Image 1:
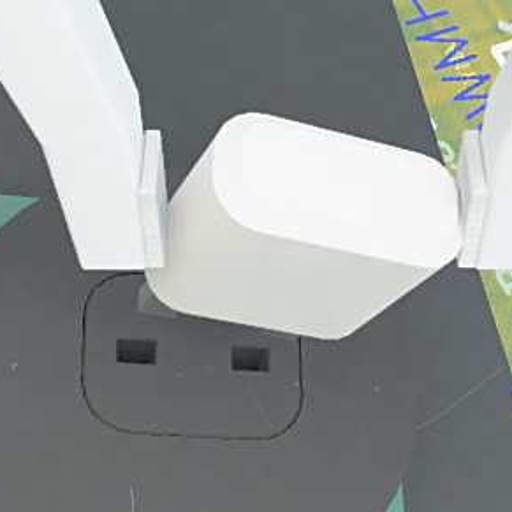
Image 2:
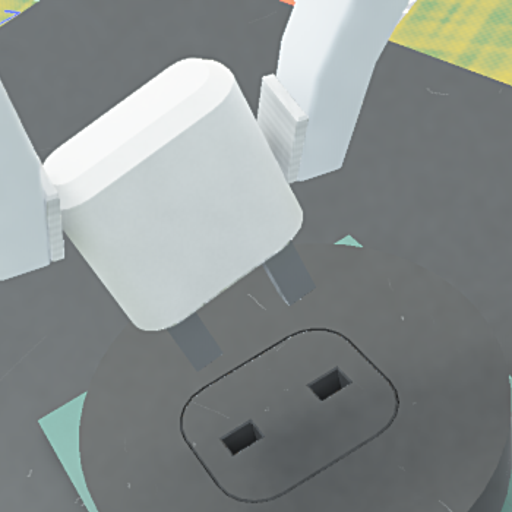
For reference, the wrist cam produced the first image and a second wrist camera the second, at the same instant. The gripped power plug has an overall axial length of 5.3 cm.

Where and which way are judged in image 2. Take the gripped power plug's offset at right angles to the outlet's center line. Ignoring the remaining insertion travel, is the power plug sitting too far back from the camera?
Yes.
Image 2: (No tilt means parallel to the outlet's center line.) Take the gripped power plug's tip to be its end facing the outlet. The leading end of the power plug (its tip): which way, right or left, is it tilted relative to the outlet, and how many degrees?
Right, 11°
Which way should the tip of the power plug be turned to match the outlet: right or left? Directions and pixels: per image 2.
Left
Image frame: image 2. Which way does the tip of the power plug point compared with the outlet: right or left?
Right
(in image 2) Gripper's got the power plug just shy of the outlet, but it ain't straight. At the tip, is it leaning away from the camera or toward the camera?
Toward
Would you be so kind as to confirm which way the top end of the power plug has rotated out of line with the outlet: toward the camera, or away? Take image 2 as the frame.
Away
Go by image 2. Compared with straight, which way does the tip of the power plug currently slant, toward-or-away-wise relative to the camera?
Toward the camera
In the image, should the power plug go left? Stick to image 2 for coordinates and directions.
No
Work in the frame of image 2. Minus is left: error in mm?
-1.3 mm
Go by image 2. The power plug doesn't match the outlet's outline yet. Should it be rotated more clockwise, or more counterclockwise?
It should be rotated more counterclockwise.
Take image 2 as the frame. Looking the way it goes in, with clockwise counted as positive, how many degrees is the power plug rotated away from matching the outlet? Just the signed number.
+3
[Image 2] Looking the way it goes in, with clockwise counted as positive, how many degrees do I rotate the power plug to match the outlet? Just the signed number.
-3
